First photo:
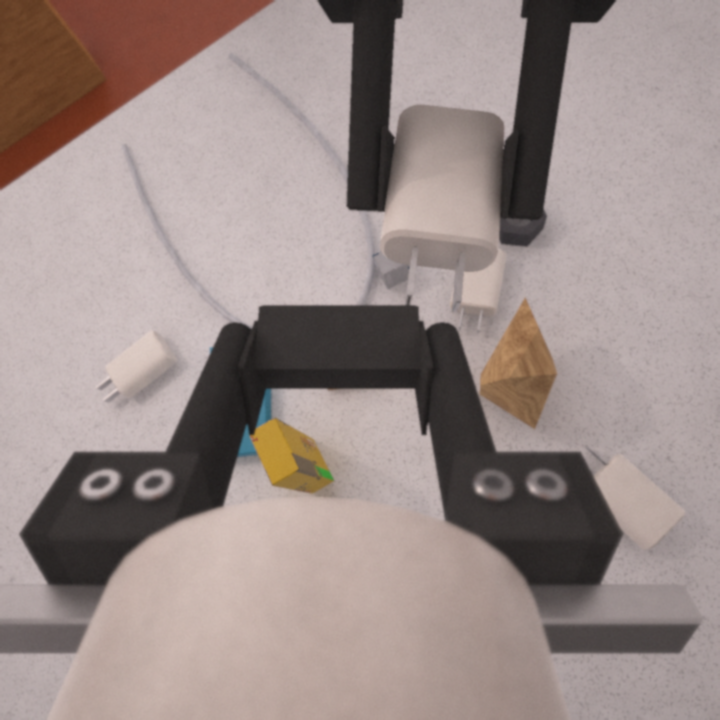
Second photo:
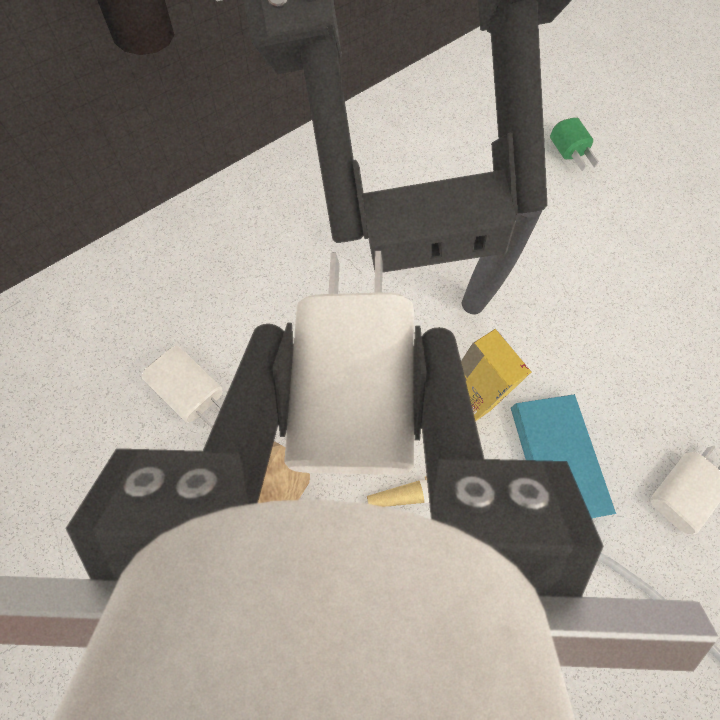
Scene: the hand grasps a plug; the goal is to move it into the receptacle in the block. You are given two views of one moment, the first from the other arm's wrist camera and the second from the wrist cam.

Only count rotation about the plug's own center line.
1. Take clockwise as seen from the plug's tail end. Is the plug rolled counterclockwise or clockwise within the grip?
Counterclockwise

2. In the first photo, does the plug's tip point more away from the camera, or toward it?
Toward

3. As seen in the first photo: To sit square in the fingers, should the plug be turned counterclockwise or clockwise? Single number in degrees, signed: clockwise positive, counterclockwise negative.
-6
